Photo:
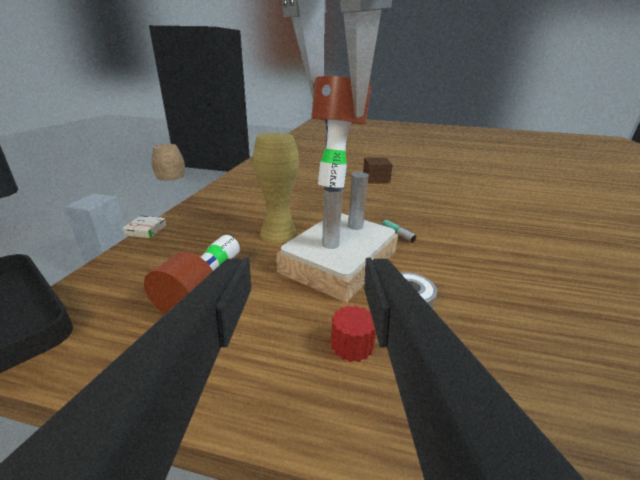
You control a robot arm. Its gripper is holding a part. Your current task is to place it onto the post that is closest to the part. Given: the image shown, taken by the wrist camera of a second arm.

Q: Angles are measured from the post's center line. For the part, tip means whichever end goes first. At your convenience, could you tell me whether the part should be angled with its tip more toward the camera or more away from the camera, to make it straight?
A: Away
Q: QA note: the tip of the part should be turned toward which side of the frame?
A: Right
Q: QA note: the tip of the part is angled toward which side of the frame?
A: Left
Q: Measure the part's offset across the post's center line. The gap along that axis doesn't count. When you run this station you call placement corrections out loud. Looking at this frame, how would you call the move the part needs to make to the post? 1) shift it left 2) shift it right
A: 2
